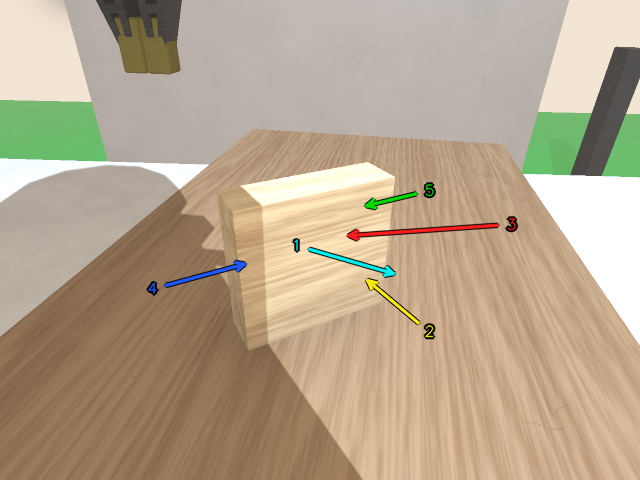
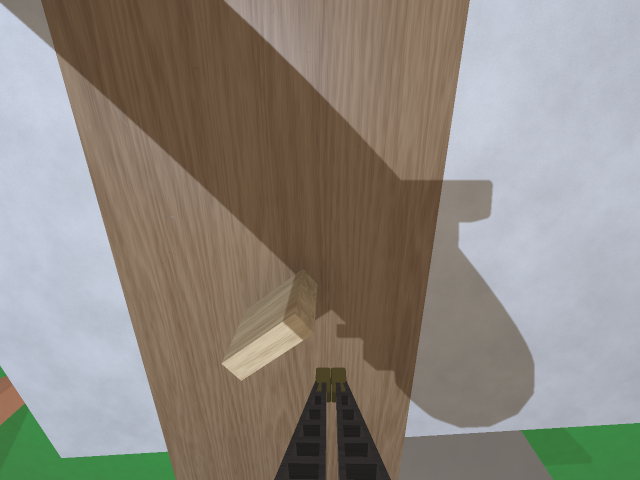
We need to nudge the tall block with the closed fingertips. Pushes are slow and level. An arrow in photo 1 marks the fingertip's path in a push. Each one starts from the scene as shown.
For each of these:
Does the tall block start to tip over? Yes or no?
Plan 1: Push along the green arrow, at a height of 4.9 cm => No
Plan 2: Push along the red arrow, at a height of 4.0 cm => No
